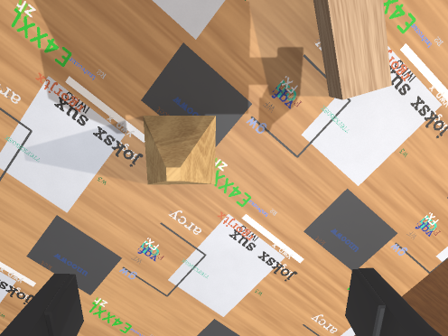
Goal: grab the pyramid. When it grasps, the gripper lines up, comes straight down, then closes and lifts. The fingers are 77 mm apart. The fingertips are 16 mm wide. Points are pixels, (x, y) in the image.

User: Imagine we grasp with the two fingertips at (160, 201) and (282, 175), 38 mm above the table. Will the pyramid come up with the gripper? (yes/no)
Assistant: no
